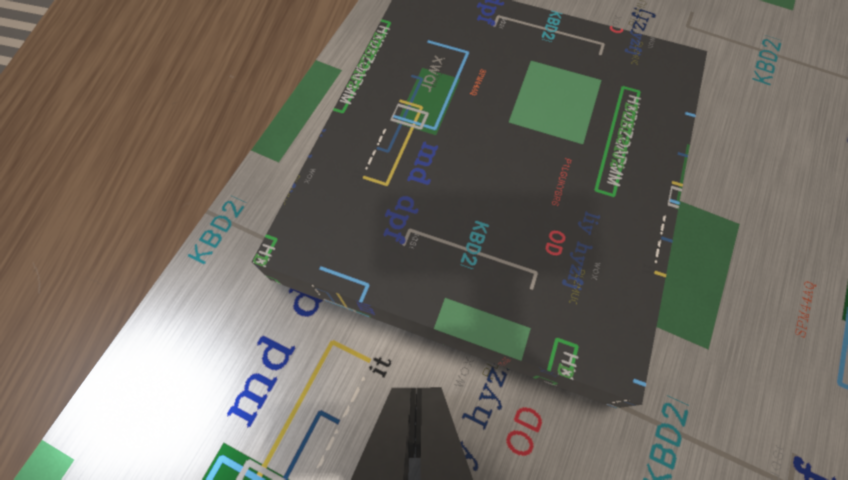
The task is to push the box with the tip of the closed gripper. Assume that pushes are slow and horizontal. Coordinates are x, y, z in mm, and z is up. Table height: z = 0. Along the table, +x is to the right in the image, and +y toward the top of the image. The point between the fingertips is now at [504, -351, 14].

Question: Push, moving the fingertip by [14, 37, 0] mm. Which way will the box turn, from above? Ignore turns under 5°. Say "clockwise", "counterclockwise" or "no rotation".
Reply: no rotation
